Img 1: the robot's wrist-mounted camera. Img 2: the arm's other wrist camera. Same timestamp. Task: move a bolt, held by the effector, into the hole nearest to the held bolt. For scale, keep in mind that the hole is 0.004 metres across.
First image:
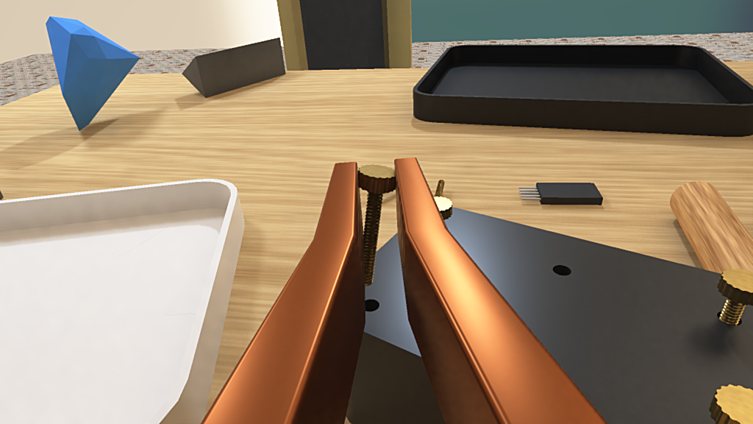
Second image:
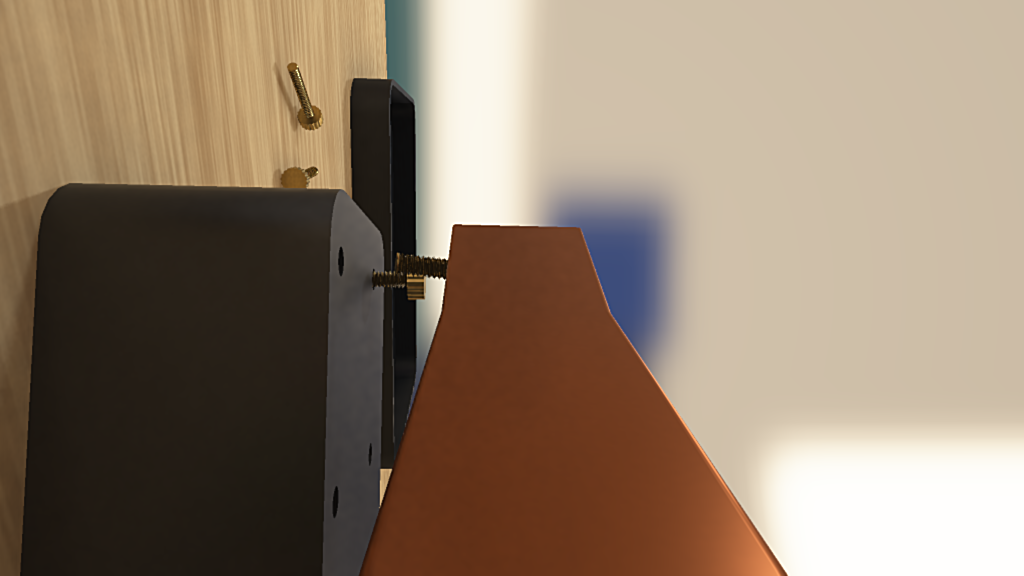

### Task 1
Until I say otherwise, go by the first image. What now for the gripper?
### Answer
Tilt the bolt's tail end 10 deg to the left and 5 deg nearer to the camera, pivoting on its tip. Shift the bolt 0.6 mm to the right and 1.3 mm further from the camera. Then slide it straight in.

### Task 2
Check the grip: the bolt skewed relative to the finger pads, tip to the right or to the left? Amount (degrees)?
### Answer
Left, 10 deg

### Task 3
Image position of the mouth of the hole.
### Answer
[370, 305]

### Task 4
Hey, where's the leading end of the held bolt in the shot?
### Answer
[365, 282]

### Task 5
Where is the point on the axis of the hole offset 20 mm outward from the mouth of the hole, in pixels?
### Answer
[363, 224]

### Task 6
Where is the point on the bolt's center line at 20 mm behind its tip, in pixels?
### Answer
[375, 190]

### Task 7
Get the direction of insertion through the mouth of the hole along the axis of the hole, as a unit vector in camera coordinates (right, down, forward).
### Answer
[0.06, 0.86, 0.50]

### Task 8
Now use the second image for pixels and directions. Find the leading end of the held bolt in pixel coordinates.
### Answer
[395, 263]

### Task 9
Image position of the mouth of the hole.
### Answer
[341, 261]

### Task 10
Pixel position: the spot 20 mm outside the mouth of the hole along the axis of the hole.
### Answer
[492, 263]

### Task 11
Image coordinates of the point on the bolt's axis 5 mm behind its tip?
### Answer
[433, 267]

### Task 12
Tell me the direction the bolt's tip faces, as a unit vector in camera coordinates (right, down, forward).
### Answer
[-0.96, -0.10, -0.25]

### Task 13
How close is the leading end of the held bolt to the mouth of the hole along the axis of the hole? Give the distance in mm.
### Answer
7.3 mm

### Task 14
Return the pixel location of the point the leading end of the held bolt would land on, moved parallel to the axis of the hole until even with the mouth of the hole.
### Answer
[339, 262]

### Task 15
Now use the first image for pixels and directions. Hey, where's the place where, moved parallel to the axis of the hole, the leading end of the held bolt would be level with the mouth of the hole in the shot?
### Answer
[367, 309]
